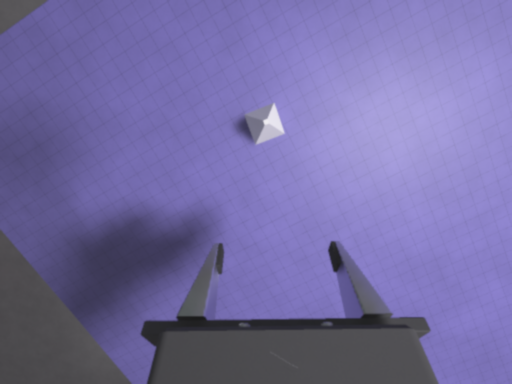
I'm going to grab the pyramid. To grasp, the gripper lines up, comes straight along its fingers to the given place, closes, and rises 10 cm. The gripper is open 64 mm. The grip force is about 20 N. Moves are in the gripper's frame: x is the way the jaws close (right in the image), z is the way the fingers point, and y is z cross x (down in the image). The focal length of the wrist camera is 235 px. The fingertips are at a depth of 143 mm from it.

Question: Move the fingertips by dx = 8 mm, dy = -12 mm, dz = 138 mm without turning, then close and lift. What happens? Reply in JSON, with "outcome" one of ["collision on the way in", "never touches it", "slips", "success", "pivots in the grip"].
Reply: {"outcome": "success"}

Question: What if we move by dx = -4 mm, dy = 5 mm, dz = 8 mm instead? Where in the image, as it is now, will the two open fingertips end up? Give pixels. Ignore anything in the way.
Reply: [219, 241] and [317, 239]

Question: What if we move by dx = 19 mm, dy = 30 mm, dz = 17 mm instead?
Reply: [255, 249] and [341, 248]

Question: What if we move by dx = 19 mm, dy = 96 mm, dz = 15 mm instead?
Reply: [256, 290] and [325, 289]

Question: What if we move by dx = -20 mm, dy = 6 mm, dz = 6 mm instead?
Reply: [195, 244] and [294, 243]

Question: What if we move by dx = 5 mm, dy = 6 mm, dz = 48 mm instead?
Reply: [236, 198] and [320, 196]

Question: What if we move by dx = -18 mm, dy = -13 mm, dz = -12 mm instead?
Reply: [184, 252] and [304, 250]

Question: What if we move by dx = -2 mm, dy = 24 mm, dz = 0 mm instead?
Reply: [225, 267] and [319, 265]

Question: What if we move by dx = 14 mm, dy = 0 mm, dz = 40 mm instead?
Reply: [248, 199] and [336, 197]
